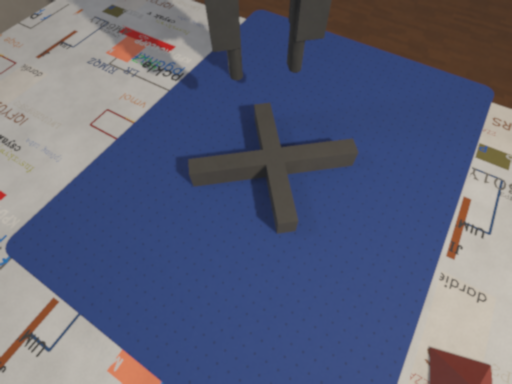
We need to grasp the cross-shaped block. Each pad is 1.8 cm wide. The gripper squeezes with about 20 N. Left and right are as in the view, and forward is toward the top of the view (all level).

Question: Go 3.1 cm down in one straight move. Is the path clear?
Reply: Yes
